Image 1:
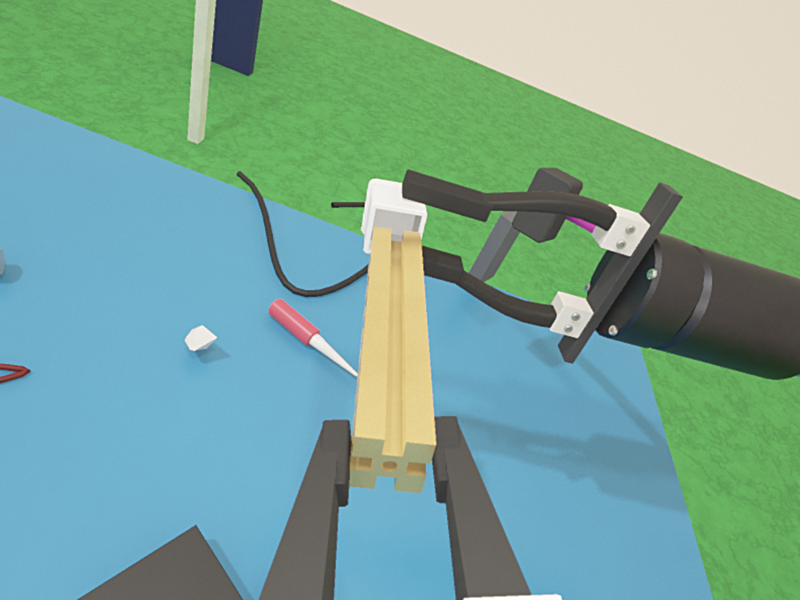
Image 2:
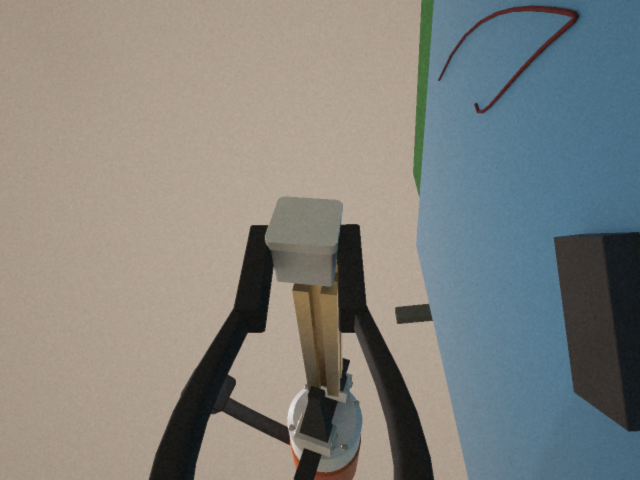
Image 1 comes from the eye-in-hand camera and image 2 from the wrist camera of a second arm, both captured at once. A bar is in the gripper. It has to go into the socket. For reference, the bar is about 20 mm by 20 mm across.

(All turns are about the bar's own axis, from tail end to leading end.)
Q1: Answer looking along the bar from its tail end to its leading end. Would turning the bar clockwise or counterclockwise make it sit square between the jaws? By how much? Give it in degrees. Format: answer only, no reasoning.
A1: 9.4° counterclockwise

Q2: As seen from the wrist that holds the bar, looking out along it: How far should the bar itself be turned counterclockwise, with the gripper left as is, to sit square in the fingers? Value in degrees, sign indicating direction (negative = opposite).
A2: 9.4

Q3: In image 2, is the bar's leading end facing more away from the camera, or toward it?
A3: Toward

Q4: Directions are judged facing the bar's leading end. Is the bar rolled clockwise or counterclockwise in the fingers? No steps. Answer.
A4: Counterclockwise
